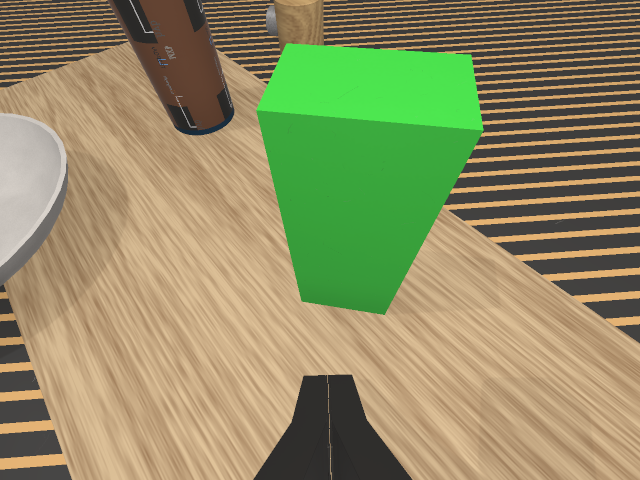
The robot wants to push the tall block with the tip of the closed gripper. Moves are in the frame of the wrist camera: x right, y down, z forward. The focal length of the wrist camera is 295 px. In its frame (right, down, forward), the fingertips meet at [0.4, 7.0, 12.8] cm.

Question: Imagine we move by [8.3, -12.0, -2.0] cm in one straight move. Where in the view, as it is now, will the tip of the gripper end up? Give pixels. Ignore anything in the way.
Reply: [557, 102]

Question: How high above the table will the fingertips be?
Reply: 9.1 cm

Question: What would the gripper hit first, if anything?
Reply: The tall block
